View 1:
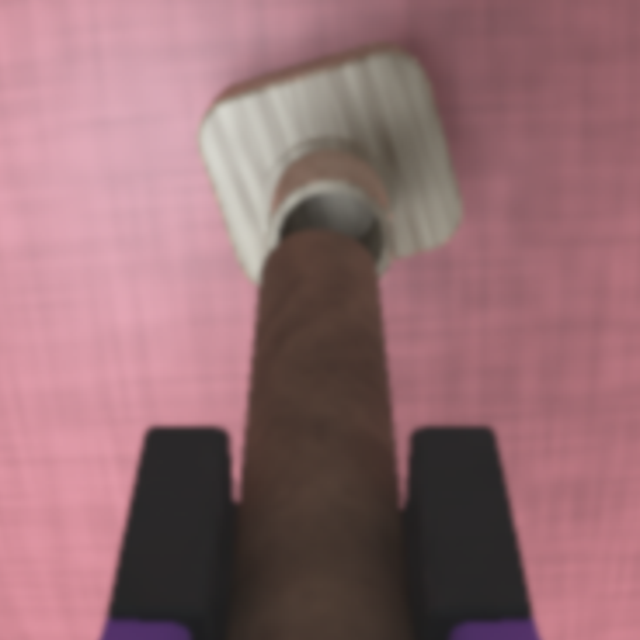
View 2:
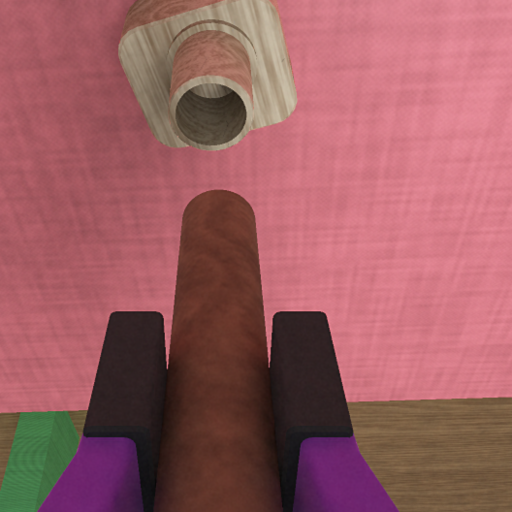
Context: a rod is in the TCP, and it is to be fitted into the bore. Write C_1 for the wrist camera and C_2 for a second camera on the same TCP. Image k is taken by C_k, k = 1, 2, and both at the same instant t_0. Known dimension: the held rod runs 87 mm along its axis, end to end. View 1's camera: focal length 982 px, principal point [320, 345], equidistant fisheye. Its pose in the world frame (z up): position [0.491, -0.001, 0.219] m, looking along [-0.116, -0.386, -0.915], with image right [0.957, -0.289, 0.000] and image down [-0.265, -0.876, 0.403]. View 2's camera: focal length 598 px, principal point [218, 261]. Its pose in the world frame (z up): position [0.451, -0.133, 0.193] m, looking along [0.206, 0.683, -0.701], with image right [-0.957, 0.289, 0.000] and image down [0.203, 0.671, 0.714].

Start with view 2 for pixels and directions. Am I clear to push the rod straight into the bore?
No. Tilt the rod's back end 10.2° away from the camera, pivoting on its leading end. Shift the rod 2.1 mm left and 5.6 mm toward the camera. Then push it straight in.
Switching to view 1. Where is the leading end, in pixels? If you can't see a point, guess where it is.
[318, 282]
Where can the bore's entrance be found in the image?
[330, 242]
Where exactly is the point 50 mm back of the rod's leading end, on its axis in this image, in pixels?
[319, 537]
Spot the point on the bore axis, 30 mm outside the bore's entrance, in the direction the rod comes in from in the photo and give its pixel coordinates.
[332, 304]
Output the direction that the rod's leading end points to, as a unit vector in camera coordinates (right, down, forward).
[0.00, -0.56, 0.83]
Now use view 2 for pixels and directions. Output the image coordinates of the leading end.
[218, 221]
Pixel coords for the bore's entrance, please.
[211, 115]
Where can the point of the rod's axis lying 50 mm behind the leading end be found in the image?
[218, 384]
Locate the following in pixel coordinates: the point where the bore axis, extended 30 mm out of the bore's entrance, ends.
[209, 186]
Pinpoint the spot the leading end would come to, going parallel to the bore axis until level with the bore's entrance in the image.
[218, 133]
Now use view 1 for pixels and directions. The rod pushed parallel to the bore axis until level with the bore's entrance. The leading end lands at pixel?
[319, 212]
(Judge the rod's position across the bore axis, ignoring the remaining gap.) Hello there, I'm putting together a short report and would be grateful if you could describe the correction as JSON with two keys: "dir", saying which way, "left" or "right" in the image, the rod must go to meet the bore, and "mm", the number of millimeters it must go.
{"dir": "right", "mm": 1.9}
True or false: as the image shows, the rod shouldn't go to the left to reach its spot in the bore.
True
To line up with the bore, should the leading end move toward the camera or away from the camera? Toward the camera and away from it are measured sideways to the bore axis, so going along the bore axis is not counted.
away
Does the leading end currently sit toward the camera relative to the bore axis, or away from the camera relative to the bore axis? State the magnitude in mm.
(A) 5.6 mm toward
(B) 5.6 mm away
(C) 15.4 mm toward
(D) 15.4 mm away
A
